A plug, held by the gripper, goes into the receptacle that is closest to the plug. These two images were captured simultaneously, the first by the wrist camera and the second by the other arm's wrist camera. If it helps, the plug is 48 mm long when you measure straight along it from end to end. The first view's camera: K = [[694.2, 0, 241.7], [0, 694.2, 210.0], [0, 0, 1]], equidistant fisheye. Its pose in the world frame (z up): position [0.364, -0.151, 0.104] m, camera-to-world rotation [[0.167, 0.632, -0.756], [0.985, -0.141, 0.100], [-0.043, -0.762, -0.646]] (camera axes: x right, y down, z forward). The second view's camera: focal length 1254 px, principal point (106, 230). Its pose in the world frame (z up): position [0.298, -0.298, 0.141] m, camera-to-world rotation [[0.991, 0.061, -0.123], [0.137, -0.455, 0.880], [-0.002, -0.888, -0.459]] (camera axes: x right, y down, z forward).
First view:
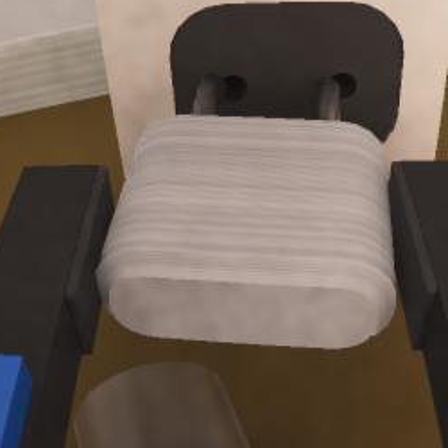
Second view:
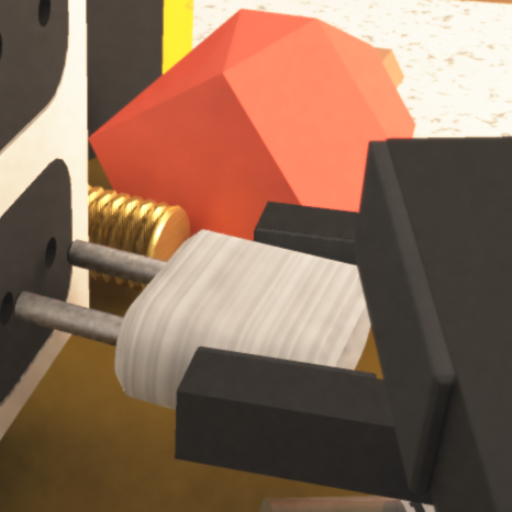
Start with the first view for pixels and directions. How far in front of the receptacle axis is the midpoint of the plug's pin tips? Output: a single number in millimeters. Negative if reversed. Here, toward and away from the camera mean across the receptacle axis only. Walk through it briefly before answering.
The first view: tip at (269, 84), receptacle at (287, 87)
The second view: tip at (45, 276), receptacle at (29, 279)
Let g be the gap along the axis, d the offset away from the first view's camera, and s the offset to the right in the first view
s ≈ -3.0 mm
In the first view it looks -0.6 mm out along the axis: 0.5 g + 0.86 d + 0.02 s = -0.6
In the second view it looks 2.4 mm out along the axis: 0.94 g + 0.18 d + 0.28 s = 2.4
Solving: g = 4.0 mm, d = -3.0 mm
So: 3.0
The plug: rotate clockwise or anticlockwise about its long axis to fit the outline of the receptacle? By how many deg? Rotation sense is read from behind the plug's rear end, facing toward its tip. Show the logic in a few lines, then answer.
Across its tip, its midline runs from (200, 82) to (339, 87)
Matched to the receptacle, that would run from (200, 83) to (339, 86)
So it's rolled about 1° clockwise
So: 1 deg anticlockwise
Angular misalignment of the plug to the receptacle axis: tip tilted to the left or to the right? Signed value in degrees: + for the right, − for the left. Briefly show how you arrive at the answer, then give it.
Tip at (269, 84)
30 mm back along its center line: (254, 207)
If it were straight, that would be at (272, 198)
The difference has a component of 18.8 px to the left
At about 7.53 px/mm, that's 18.8 / 7.53 = 2.5 mm
Its rear end leans asin(2.5 / 30) = 5° that way, so its tip points to the right
So: 5
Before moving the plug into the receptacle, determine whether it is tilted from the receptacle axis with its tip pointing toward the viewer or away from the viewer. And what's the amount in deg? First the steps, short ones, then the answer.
If it were straight, the plug would be seen about 30° from end-on
It's seen about 33° from end-on
Its rear end leans 33 - 30 = 3° away from the viewer, so its tip points toward the viewer
So: 3 deg toward
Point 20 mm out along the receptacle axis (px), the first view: (292, 153)
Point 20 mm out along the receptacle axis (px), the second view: (150, 299)
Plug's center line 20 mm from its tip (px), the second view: (166, 308)
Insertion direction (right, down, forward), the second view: [-0.95, -0.14, 0.28]
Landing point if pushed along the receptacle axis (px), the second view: (21, 272)
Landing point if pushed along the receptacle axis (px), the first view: (269, 73)
